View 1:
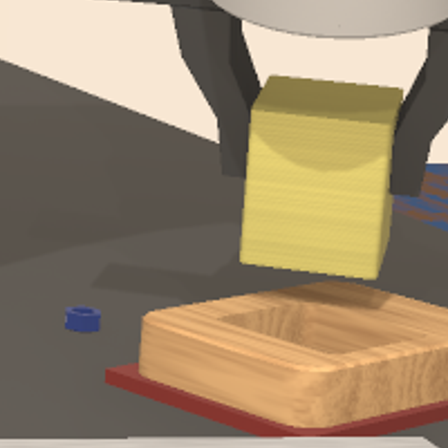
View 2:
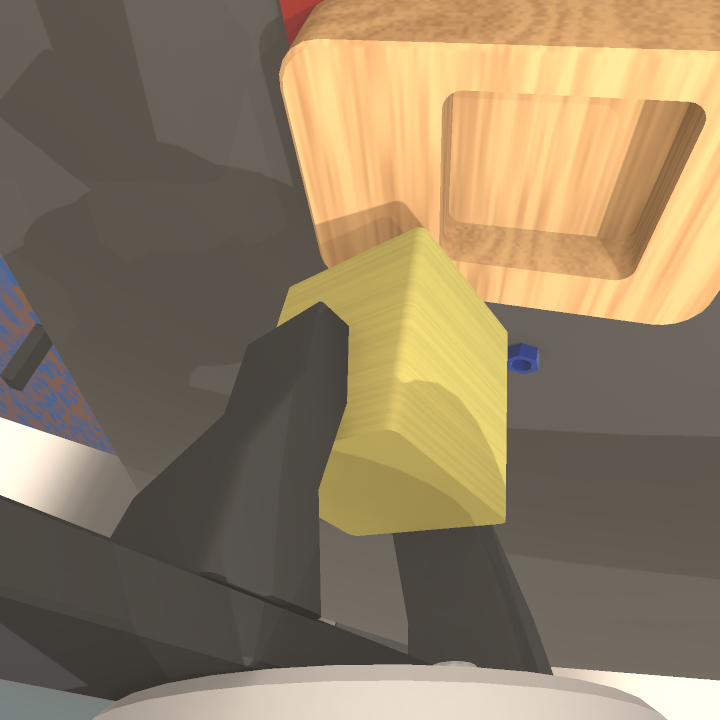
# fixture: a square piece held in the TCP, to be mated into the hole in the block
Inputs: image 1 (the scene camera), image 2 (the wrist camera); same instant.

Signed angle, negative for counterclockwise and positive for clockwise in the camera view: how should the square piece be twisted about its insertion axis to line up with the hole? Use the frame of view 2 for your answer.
32.6°
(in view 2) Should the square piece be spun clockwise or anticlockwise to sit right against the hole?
clockwise
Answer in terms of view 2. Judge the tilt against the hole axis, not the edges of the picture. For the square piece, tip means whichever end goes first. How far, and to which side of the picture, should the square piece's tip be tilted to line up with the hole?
5.6° to the right
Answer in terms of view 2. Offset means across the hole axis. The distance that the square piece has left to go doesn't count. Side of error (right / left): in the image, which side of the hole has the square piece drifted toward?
Left
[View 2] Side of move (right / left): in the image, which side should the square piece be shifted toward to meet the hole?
Right
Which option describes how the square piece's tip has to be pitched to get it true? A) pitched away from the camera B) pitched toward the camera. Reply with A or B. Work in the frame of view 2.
B
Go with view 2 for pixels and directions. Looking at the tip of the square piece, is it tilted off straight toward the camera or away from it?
Away
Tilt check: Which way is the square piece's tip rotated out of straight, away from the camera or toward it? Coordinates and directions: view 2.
The tip is rotated 4.6° away from the camera.
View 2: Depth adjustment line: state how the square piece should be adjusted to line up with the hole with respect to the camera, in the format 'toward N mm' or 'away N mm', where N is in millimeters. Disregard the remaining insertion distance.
toward 27 mm
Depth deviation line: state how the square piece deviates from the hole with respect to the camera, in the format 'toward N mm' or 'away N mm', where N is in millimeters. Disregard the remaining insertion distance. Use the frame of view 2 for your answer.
away 27 mm
